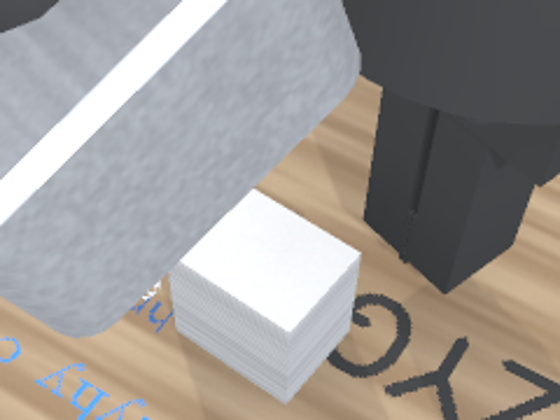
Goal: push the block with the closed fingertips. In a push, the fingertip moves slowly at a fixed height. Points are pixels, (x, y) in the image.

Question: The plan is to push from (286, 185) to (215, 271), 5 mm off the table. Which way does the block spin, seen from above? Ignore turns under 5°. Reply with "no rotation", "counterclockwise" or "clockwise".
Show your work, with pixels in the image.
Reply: In the image, it goes mostly down.
The center of mass is at (263, 293). Projected to the push's height, it's at (262, 318).
The push's line passes left of the center of mass.
Pushing down, left of the center of mass, turns it counterclockwise.
Answer: counterclockwise
